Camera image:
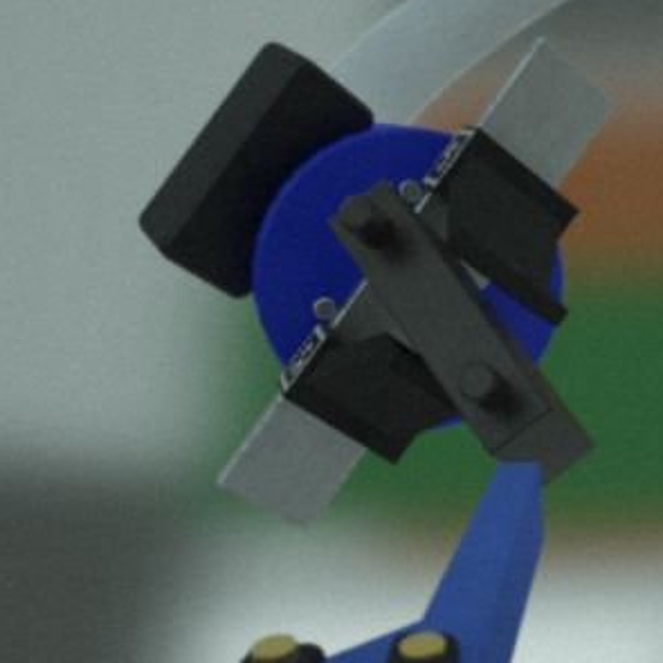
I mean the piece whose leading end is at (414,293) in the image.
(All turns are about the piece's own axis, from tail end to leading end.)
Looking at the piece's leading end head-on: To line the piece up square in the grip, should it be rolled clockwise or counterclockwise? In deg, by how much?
17° counterclockwise
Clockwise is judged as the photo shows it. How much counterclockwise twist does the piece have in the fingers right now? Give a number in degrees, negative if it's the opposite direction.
-17
